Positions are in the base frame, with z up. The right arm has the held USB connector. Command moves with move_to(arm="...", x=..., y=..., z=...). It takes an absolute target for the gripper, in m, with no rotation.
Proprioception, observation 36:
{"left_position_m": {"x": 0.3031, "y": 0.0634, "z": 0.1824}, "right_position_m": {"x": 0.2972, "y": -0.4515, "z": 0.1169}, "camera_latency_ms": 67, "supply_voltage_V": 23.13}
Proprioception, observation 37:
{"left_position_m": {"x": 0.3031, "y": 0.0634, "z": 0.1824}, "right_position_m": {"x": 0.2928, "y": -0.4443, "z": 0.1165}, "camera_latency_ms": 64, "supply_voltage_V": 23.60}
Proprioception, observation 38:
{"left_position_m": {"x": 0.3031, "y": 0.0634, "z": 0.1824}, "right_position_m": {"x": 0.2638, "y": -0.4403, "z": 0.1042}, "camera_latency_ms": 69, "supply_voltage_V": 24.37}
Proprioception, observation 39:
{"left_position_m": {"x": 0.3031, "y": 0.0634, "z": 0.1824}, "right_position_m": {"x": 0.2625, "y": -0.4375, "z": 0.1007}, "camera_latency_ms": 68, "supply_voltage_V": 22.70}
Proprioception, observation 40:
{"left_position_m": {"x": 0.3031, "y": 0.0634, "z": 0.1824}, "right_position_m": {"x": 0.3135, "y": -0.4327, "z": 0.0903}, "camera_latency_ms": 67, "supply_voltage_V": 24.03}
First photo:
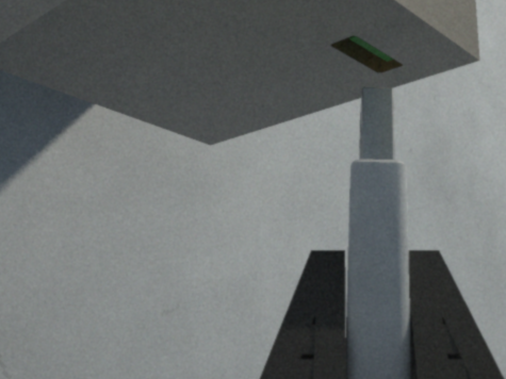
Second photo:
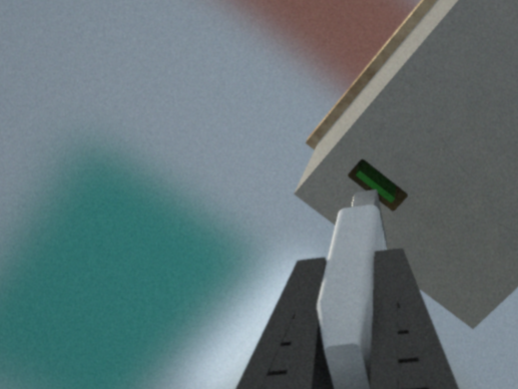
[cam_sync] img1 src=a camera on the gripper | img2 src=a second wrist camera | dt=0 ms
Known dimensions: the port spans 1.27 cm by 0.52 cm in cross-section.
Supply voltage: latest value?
24.03 V
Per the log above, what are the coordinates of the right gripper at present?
{"x": 0.3135, "y": -0.4327, "z": 0.0903}
